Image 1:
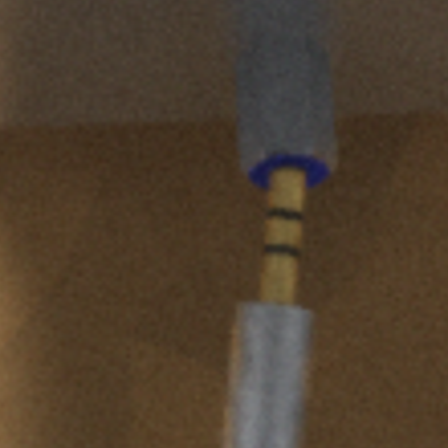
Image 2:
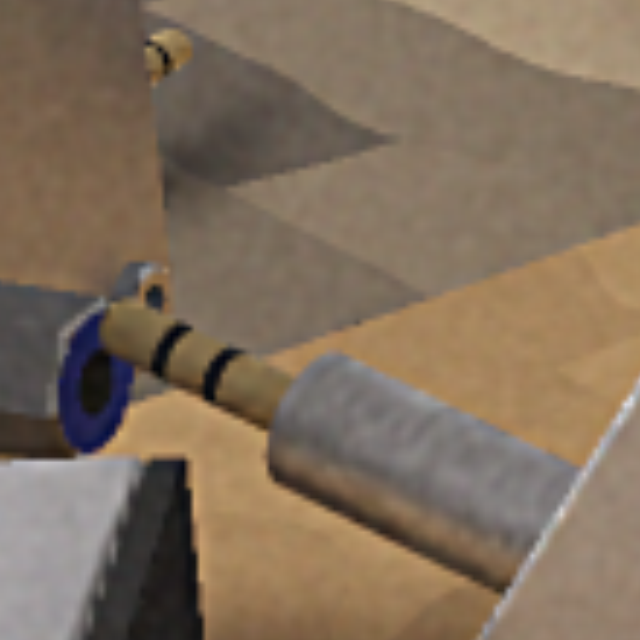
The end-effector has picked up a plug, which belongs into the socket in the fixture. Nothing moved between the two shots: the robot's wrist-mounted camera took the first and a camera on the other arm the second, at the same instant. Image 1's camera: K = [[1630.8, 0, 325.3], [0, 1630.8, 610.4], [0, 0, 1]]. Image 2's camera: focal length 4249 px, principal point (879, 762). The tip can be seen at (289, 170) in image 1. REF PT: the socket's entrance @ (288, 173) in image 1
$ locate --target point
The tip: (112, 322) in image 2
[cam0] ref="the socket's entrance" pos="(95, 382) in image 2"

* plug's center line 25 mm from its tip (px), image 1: (265, 420)
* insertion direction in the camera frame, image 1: [-0.06, -0.98, 0.18]
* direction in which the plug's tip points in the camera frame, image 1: [0.10, -0.99, -0.03]
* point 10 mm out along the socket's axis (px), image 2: (248, 407)
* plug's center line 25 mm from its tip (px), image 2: (471, 497)
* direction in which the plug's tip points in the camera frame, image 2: [-0.85, -0.42, 0.31]
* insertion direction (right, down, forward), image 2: [-0.93, -0.17, 0.32]
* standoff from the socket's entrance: 1.7 mm
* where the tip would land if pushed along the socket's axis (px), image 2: (87, 318)
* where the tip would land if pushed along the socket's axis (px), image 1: (288, 154)
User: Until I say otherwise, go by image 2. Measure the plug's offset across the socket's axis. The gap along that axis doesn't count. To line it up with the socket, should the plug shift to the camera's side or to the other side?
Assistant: the other side
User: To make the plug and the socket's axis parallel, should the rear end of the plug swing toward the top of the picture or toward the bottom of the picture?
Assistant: up
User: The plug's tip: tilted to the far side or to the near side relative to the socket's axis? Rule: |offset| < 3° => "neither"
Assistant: neither
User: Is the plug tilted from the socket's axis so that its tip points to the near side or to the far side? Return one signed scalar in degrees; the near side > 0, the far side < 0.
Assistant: -1.4
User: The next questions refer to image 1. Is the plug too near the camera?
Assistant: Yes
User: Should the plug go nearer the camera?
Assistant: No
